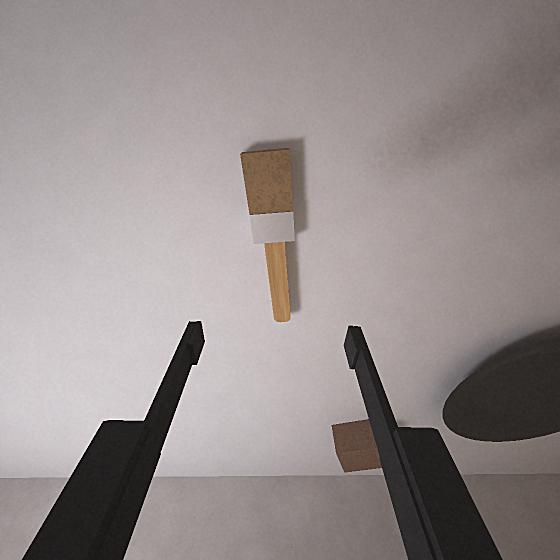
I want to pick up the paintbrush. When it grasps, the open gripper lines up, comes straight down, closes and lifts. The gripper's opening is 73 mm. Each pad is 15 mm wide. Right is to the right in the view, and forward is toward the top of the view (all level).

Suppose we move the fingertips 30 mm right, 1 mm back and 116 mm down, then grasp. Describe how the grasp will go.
A finger hits the paintbrush on the way in.
